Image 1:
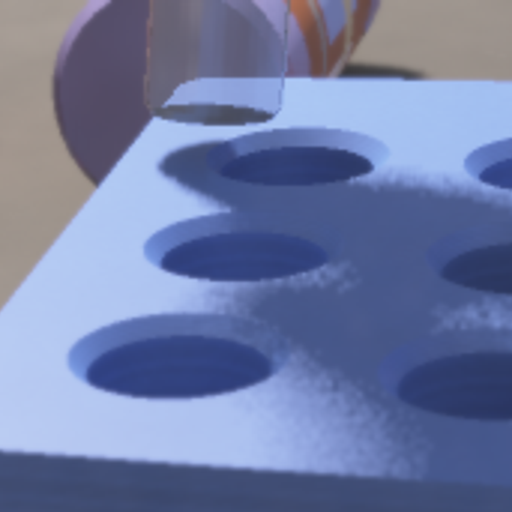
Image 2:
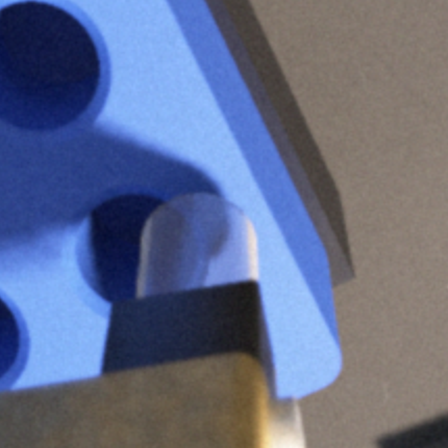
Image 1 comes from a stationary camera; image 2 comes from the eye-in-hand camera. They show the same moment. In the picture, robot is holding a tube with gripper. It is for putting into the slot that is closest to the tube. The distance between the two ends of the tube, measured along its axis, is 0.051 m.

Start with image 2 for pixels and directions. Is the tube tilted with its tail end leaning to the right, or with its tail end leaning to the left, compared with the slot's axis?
right
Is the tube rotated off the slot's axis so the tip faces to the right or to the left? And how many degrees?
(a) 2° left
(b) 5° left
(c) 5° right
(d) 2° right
a
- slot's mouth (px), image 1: (297, 155)
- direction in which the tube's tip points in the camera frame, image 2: [0.00, -0.60, 0.80]
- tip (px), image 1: (212, 114)
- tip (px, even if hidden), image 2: (199, 241)
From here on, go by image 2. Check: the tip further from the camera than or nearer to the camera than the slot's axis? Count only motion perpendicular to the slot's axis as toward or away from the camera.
nearer
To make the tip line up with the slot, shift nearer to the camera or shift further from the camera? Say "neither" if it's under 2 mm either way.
further
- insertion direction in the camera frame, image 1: [0.08, 0.85, 0.52]
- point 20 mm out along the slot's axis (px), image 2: (122, 326)
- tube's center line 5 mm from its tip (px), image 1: (216, 57)
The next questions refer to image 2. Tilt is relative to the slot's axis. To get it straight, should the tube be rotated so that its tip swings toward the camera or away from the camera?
Away from the camera
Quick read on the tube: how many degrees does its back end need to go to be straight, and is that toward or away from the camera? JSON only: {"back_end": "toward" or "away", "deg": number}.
{"back_end": "toward", "deg": 8}
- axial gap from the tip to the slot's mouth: 3.4 mm
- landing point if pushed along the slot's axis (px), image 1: (212, 152)
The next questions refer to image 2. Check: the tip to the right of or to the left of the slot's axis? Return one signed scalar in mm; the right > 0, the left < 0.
6.6
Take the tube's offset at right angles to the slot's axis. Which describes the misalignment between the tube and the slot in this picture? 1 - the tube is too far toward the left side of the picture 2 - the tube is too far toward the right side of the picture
2
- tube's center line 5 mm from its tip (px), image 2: (198, 263)
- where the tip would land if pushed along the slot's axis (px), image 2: (199, 230)
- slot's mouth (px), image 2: (135, 257)
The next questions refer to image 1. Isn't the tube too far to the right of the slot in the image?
No
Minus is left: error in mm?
-7.5 mm
